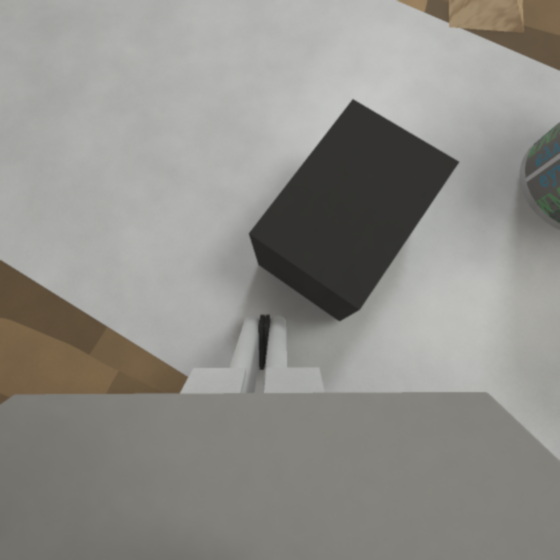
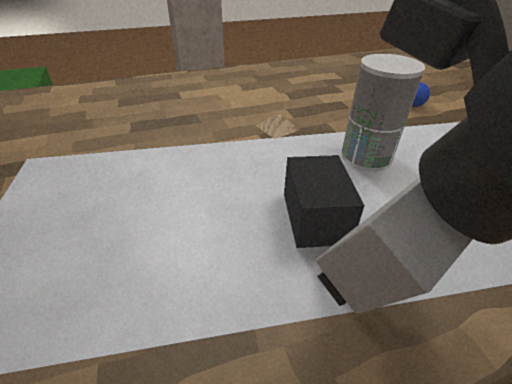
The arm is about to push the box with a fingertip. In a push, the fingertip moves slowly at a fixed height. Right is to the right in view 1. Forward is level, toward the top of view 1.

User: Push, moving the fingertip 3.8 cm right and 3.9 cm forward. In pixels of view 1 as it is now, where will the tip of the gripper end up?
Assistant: [336, 261]

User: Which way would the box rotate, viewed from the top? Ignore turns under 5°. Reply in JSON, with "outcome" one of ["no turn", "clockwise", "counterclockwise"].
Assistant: {"outcome": "counterclockwise"}
